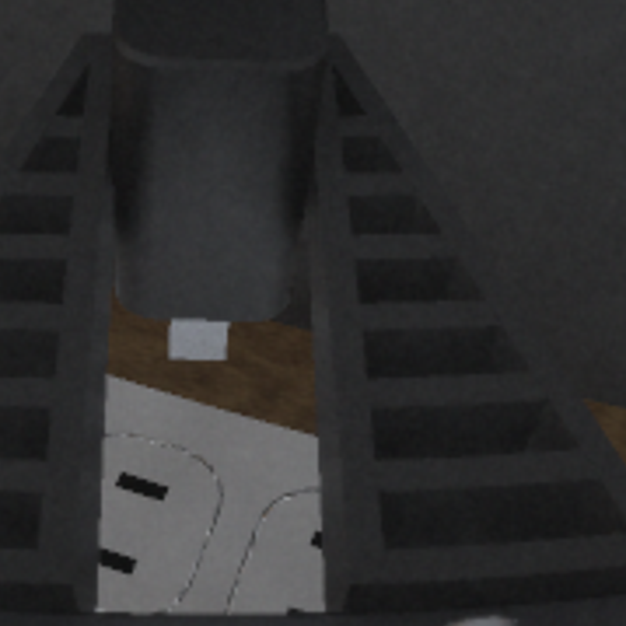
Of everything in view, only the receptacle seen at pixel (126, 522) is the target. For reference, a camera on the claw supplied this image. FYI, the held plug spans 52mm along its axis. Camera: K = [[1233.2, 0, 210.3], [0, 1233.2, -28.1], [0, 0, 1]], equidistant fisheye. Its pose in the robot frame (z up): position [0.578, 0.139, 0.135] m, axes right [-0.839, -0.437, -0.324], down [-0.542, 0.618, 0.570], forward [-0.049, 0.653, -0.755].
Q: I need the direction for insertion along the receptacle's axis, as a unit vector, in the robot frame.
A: [-0.44, 0.90, 0.00]
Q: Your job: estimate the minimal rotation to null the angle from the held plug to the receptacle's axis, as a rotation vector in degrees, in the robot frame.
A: [0, 0, 1]
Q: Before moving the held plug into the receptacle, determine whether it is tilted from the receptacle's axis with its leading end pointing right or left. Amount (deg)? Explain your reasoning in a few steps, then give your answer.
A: Leading end at [197, 311]
30 mm back along its center line: [209, 134]
If it were straight, that would be at [202, 132]
The difference has a component of 7.0 px right
At about 9.98 px/mm, that's 7.0 / 9.98 = 0.7 mm
Its rear end leans asin(0.7 / 30) = 1° that way, so its leading end points left
So: 1° left
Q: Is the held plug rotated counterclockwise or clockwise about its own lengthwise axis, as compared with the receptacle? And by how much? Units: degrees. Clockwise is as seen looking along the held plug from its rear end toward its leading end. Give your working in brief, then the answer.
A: Across its leading end, its midline runs from [170, 311] to [224, 312]
Matched to the receptacle, that would run from [172, 304] to [222, 319]
So it's rolled about 19° counterclockwise
So: 19° counterclockwise
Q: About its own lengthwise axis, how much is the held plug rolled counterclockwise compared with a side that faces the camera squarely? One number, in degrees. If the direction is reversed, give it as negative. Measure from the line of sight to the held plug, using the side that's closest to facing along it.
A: 3
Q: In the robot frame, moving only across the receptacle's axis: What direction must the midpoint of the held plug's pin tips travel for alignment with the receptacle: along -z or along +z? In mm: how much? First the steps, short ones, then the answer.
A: Move right ≈ -9.6 mm, along [-0.84, -0.41, -0.36]
Move farther from the camera ≈ -6.0 mm, along [0.33, 0.16, -0.93]
z: -9.6 × -0.36 + -6.0 × -0.93 = 9.0 mm
So: 9.0 mm +z
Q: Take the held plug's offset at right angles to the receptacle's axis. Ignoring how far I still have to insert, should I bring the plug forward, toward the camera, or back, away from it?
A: I should bring it forward.
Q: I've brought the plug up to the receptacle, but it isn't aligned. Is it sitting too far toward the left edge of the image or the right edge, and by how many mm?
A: The right edge, 9.6 mm
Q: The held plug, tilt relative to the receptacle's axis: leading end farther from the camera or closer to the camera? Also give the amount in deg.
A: 0°
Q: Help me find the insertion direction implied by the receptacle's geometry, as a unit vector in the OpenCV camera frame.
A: [-0.02, 0.79, 0.61]
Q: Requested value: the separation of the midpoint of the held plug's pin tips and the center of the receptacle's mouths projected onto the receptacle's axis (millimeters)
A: 42.8
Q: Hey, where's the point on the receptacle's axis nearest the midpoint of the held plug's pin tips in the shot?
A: [114, 354]
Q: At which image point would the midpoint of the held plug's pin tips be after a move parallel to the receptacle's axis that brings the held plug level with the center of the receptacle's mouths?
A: [192, 485]
